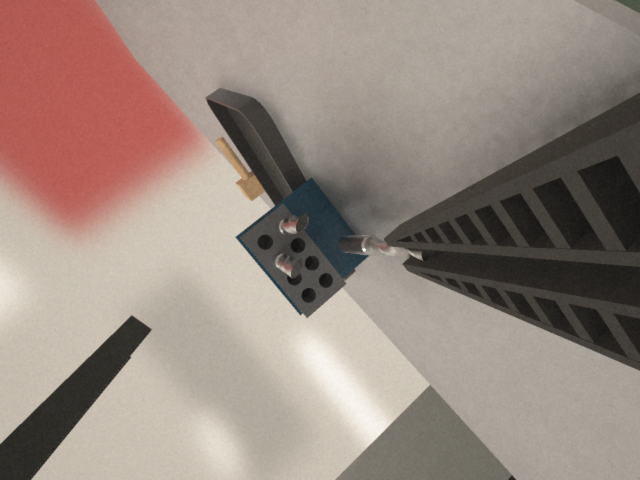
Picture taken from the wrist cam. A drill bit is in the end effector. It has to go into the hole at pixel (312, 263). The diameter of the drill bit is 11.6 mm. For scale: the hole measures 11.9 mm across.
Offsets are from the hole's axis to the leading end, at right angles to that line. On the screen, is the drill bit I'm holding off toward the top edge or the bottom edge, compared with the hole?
top

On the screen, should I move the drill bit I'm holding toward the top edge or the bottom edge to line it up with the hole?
bottom

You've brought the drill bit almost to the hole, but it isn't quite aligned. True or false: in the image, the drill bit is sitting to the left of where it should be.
False
